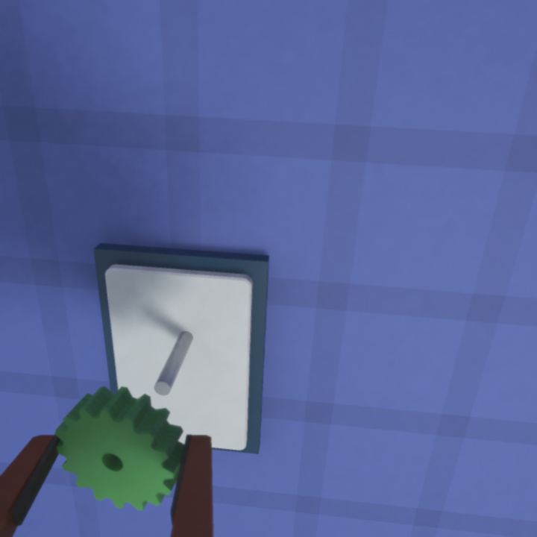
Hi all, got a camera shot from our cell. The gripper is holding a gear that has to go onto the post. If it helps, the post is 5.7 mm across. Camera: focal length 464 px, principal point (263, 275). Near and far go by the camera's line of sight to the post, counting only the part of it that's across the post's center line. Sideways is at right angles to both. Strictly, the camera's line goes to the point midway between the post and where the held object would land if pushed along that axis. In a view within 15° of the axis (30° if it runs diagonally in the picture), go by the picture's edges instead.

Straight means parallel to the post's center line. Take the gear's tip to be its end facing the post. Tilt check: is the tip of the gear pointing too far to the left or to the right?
right
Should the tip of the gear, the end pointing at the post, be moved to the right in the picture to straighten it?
No
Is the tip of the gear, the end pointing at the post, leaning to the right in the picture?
Yes
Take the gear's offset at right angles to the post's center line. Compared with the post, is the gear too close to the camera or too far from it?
Too close
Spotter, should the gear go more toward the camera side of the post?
No
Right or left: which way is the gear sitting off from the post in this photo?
left
